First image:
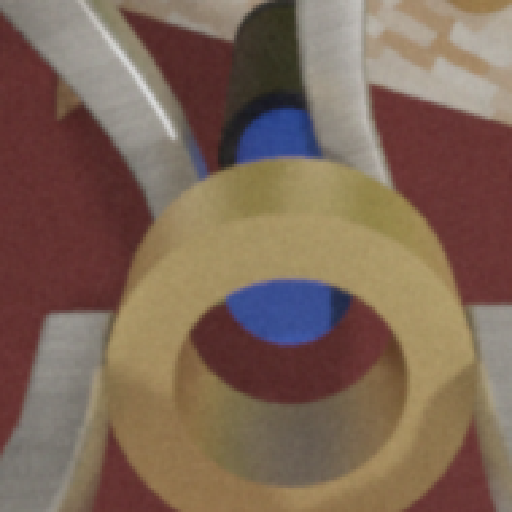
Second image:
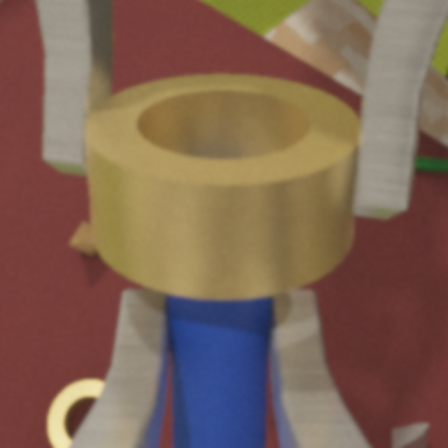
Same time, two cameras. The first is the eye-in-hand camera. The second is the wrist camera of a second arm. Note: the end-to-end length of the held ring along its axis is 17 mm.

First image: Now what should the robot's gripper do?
It's lined up and straight, so slide it straight on.
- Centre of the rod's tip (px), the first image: (289, 285)
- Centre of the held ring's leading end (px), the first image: (290, 312)
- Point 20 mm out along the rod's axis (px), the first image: (290, 365)
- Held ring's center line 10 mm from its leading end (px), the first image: (290, 352)
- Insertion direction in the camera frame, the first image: [-0.01, -0.29, 0.96]
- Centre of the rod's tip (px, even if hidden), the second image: (219, 249)
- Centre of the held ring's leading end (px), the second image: (222, 224)
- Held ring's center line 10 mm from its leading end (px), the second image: (223, 166)
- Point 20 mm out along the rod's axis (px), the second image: (219, 130)
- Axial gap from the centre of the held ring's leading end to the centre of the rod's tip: 3 mm
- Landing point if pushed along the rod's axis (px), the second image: (222, 243)
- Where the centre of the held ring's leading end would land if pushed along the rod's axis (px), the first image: (290, 300)
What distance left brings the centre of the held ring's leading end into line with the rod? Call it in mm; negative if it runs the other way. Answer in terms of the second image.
1
